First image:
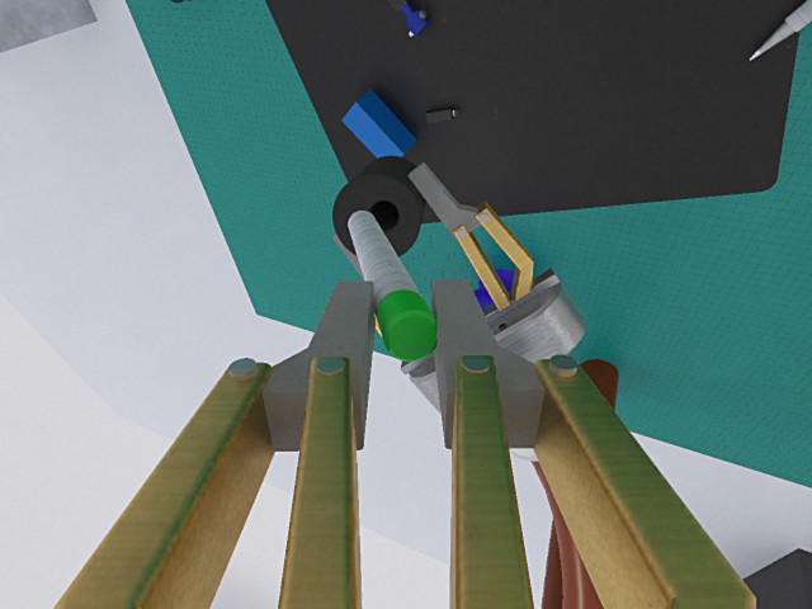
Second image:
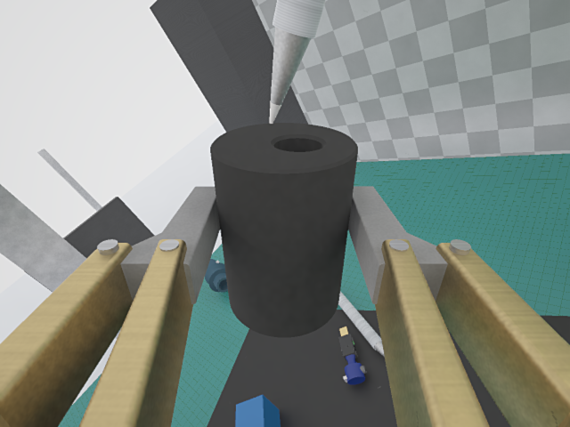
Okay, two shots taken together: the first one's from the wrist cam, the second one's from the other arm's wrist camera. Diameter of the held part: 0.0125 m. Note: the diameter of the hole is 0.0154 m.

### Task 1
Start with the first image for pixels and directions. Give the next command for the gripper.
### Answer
Tilt the held part's rear end 16° left and 4° down in the image, pivoting on its leading end. Shift the held part 13 mm right and 2 mm down in the image. Then guide it straight in.
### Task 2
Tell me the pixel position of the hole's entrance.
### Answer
(383, 216)
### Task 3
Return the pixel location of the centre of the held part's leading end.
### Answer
(357, 212)
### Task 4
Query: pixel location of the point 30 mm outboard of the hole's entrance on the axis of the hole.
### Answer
(374, 233)
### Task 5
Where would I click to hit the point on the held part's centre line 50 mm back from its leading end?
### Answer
(367, 236)
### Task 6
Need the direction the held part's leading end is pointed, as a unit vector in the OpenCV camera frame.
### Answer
[-0.18, -0.38, 0.91]
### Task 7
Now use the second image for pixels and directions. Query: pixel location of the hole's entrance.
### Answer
(298, 142)
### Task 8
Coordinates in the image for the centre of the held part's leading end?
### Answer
(271, 122)
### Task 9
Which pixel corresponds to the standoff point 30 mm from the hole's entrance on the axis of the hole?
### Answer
(301, 31)
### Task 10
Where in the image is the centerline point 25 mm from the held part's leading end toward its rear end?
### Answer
(291, 41)
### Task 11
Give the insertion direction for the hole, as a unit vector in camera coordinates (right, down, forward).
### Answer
[0.00, 0.85, 0.52]
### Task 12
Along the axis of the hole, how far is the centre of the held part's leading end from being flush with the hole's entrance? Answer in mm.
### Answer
3 mm
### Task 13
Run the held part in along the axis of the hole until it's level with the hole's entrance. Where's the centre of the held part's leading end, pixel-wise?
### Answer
(271, 133)
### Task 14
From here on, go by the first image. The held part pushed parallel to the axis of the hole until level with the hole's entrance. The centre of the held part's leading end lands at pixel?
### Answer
(358, 211)
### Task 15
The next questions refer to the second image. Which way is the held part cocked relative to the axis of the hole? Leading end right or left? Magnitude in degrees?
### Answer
left, 15°
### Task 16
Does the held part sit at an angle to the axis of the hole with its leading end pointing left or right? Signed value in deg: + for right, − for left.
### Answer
-15
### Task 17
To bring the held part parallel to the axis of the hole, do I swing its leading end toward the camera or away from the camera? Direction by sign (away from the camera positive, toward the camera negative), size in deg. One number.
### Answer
-7
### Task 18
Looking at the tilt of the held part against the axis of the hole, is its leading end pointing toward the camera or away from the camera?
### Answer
away
